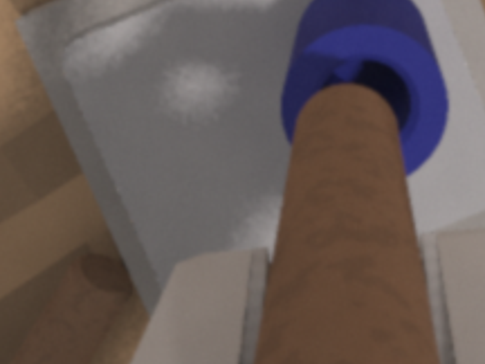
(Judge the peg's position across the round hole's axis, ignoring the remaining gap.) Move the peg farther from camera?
Yes

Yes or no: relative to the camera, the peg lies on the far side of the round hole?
No

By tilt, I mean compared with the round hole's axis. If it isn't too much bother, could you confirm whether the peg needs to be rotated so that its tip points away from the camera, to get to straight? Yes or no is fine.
No

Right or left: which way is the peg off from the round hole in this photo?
It's off to the left.

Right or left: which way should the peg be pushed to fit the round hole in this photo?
It should be pushed to the right.

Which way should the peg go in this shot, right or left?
It should go right.
